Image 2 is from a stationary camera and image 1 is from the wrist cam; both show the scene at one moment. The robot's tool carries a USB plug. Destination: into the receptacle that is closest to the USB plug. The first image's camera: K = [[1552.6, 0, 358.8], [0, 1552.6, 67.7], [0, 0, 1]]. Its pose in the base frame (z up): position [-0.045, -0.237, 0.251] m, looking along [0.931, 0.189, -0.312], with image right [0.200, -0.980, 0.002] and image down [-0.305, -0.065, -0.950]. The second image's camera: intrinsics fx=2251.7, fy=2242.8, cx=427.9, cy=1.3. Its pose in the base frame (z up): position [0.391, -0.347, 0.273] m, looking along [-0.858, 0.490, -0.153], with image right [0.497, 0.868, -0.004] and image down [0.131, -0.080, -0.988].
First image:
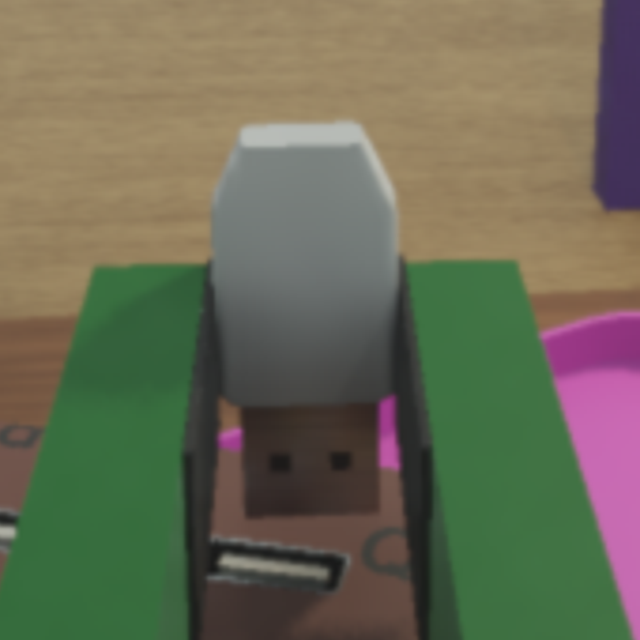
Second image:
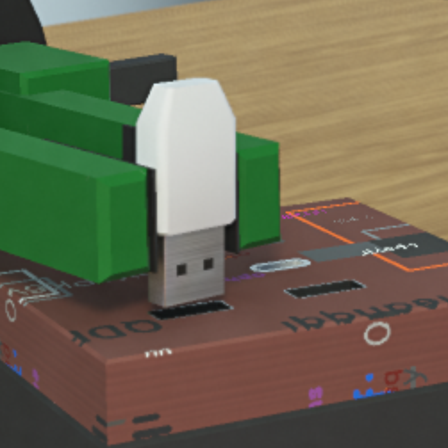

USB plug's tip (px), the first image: (312, 503)
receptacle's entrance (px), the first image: (271, 565)
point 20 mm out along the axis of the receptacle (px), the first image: (267, 360)
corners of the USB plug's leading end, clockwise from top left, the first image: (245, 491), (378, 487), (381, 516), (243, 520)
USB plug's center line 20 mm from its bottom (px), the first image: (306, 300)
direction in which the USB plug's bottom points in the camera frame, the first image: [0.02, 0.95, 0.31]
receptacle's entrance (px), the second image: (190, 310)
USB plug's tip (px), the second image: (186, 298)
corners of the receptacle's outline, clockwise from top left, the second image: (147, 312), (219, 300), (232, 308), (160, 320)
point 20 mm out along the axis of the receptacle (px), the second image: (187, 190)
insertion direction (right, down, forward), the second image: [0.00, 0.99, 0.15]
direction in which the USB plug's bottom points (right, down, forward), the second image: [-0.01, 0.99, 0.14]
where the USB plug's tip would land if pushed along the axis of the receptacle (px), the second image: (187, 320)
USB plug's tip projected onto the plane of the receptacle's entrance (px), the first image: (312, 537)

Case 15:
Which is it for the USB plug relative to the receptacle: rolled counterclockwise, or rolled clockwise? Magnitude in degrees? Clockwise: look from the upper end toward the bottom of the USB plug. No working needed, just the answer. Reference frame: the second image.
counterclockwise, 13.6°

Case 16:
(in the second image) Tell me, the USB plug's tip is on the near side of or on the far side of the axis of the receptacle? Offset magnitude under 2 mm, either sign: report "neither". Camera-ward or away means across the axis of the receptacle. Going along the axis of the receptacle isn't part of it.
near side

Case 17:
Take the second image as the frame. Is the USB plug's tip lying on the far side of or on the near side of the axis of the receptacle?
near side

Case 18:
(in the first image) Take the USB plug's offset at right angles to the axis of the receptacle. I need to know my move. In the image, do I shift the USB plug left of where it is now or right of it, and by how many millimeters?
Left of it, 3.7 mm
